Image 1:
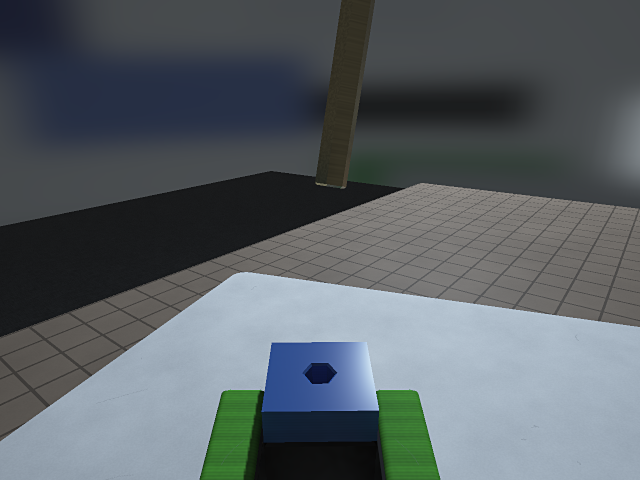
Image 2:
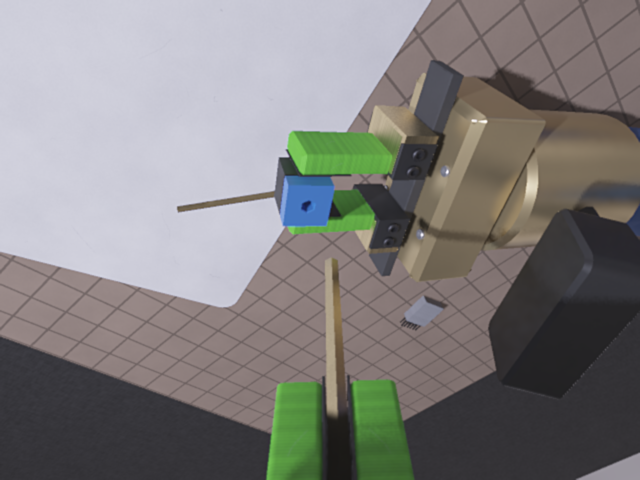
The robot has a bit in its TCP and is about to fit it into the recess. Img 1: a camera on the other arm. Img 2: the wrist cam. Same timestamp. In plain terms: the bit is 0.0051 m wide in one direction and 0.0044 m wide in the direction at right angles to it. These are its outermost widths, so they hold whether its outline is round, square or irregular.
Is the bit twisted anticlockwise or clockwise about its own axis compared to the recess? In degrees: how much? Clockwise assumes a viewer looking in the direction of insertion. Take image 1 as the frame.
Anticlockwise, 11°
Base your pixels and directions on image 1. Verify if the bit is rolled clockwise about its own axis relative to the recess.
No
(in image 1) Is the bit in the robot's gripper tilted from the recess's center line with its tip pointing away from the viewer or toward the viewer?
Toward
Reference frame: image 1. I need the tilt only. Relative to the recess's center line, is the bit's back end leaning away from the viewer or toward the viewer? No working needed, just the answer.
Away
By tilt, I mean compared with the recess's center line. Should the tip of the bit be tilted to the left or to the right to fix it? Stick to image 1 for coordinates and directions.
The tip should be tilted to the right.
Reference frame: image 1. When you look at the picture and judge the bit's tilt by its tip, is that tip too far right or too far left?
The tip is too far left.
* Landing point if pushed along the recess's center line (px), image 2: [308, 203]
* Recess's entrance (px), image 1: [319, 373]
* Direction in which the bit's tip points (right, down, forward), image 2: [0.00, -0.48, 0.88]
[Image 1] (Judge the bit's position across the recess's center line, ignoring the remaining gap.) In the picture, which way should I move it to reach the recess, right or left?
left
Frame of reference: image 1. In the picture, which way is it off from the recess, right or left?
right
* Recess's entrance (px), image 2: [308, 206]
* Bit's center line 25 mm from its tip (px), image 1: [355, 18]
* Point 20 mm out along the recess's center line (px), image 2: [319, 237]
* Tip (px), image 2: [331, 263]
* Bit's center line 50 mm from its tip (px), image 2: [335, 373]
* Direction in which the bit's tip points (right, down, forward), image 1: [-0.15, 0.98, 0.14]
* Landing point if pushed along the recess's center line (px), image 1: [328, 372]
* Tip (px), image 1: [330, 186]
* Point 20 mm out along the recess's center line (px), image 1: [319, 279]
